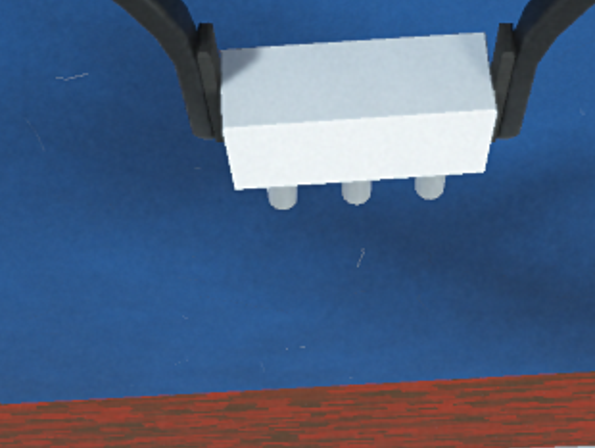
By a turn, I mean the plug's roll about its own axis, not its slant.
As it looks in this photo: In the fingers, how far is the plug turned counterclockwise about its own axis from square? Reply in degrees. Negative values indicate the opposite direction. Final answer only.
5
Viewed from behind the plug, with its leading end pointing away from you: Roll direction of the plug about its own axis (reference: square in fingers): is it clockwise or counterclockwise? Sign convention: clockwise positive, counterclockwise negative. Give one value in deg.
-5
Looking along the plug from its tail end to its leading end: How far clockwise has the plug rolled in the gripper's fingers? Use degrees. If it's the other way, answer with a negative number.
-5
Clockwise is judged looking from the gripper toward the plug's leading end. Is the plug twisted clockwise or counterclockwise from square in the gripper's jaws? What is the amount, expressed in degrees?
5 deg counterclockwise
